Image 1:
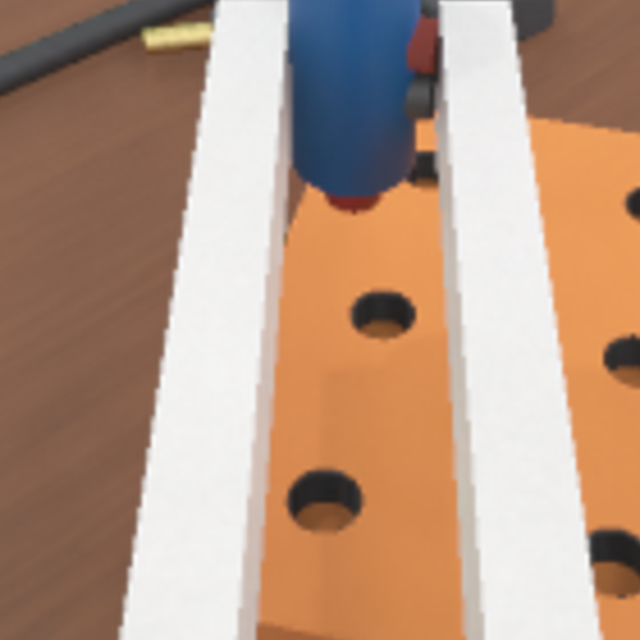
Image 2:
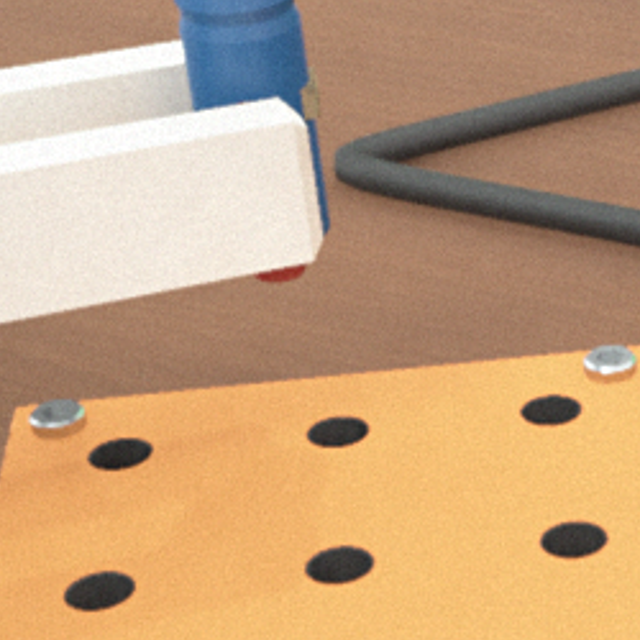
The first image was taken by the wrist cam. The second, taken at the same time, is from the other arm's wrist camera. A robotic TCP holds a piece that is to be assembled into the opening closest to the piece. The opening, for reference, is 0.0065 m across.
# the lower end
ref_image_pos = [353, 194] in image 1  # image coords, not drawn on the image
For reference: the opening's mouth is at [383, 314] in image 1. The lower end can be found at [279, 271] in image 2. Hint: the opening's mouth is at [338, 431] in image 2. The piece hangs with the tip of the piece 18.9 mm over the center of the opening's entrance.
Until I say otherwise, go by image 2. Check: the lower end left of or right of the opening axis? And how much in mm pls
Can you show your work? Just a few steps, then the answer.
Lower end at [279, 271], opening at [338, 431]
Gap along the axis ≈ 18.9 mm
Pushed straight in, it lands at [304, 425]
Its miss has a component of 32.4 px left
Scale that way ≈ 9.18 px/mm
Offset = 32.4 / 9.18 = 3.5 mm
So: 3.5 mm left
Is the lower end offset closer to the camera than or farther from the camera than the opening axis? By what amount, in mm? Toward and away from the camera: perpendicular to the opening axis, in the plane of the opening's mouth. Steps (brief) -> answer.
Image 2: lower end at [279, 271], opening at [338, 431]
Image 1: lower end at [353, 194], opening at [383, 314]
Let g be the gap along the axis, d the offset away from image 2's camera, and s the offset to the right in image 2
s ≈ -3.5 mm
In image 2 it looks 17.6 mm out along the axis: 0.87 g + 0.5 d = 17.6
In image 1 it looks -3.0 mm across the axis (right is positive): -0.99 d + 0.14 s = -3.0
Solving: g = 18.8 mm, d = 2.5 mm
So: 2.5 mm farther
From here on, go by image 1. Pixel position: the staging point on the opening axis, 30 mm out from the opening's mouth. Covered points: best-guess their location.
[386, 83]
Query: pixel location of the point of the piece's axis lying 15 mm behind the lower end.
[353, 69]
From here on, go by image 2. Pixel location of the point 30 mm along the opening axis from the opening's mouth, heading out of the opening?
[300, 180]
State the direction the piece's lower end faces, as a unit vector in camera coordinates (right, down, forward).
[0.03, 0.83, 0.56]
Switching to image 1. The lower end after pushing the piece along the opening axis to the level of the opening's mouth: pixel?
[353, 336]
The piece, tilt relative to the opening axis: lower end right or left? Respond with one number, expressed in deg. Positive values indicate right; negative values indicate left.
0
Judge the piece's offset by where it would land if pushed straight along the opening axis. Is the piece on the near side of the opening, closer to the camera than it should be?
Yes
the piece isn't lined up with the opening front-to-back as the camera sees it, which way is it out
forward, toward the camera
